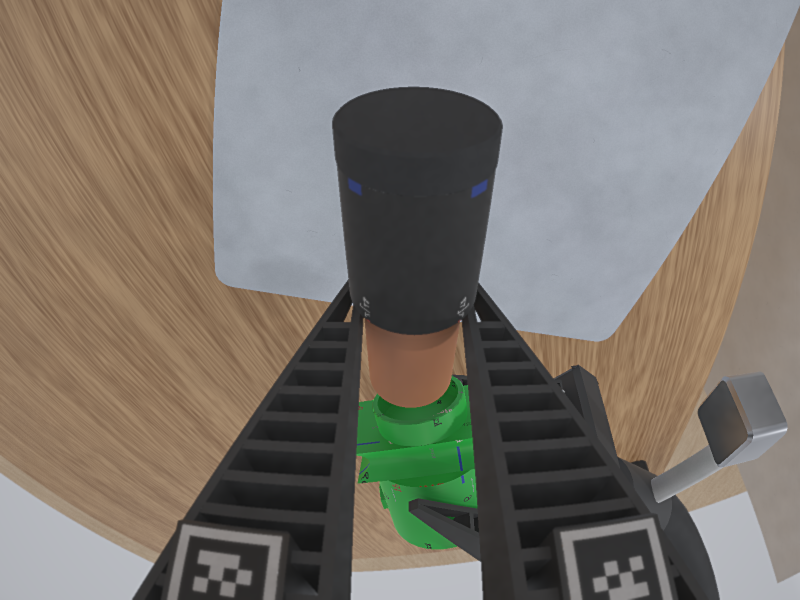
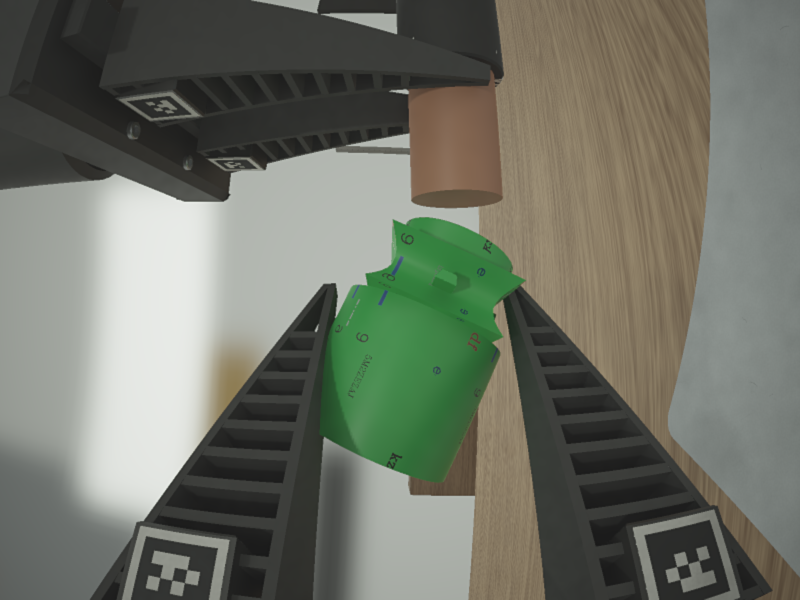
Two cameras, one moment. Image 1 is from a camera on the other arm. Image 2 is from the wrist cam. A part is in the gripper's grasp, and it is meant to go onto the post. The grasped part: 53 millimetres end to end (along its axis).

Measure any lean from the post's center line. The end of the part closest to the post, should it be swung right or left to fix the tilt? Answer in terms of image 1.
It should be swung right.
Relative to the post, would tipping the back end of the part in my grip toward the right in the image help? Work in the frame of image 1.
No
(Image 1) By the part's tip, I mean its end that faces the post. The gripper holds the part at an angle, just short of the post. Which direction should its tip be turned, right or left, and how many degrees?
Right, 13 degrees
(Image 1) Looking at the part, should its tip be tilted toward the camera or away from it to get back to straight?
toward
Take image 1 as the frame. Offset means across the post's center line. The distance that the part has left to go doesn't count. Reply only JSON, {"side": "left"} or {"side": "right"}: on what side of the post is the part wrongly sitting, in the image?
{"side": "right"}
